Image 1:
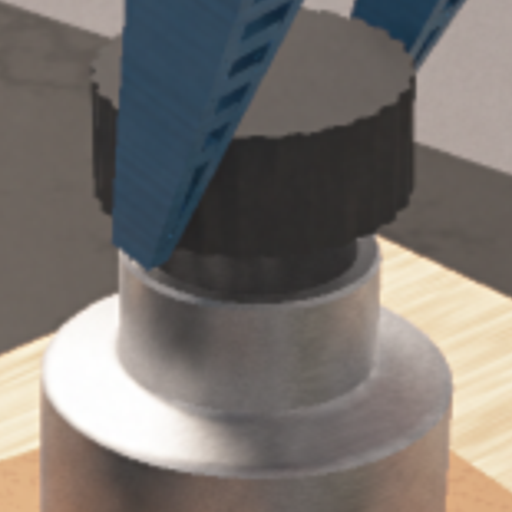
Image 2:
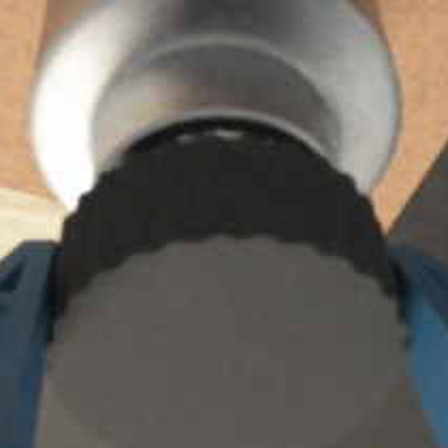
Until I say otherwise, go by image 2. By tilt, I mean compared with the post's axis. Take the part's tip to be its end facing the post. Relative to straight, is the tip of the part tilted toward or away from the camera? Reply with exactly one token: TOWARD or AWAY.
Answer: TOWARD
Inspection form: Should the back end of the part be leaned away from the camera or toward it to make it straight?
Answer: The back end should be leaned 1.7° toward the camera.
